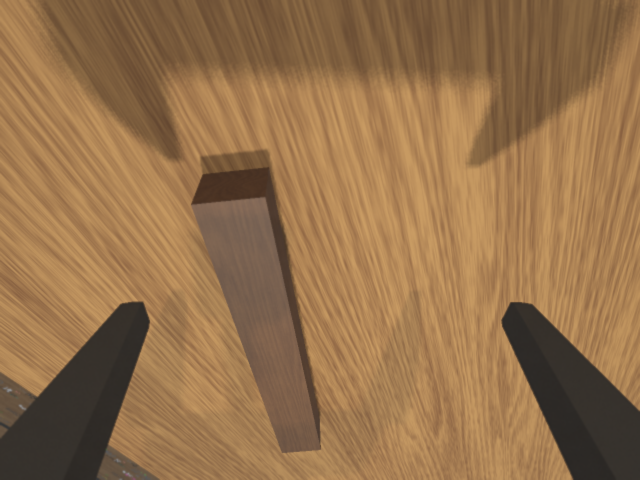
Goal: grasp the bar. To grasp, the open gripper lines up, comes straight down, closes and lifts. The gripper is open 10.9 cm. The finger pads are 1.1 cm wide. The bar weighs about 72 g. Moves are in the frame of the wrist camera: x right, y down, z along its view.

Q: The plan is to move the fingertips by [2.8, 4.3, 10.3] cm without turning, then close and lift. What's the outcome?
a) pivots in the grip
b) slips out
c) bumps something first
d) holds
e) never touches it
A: c

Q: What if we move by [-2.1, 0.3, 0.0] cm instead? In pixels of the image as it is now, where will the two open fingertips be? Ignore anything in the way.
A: [75, 319] and [438, 319]

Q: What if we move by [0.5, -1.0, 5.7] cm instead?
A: [214, 264] and [457, 266]
